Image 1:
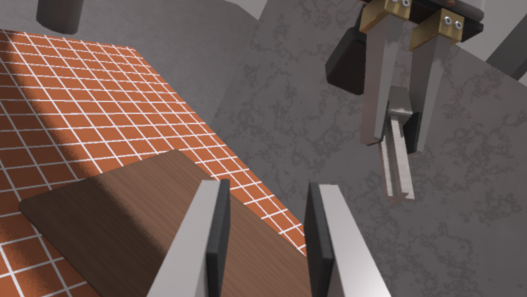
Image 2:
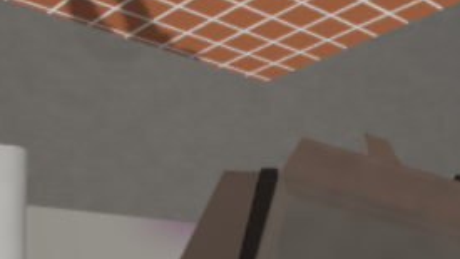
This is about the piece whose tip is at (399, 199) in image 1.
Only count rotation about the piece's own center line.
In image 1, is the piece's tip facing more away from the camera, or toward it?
toward
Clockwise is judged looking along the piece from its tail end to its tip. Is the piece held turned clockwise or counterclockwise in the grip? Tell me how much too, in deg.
clockwise, 14°
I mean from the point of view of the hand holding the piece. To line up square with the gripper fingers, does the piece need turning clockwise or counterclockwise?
counterclockwise
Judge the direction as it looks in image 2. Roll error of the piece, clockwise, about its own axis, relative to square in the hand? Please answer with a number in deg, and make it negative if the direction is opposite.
+14
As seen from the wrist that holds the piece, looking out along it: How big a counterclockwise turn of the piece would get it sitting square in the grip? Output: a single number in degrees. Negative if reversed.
+14
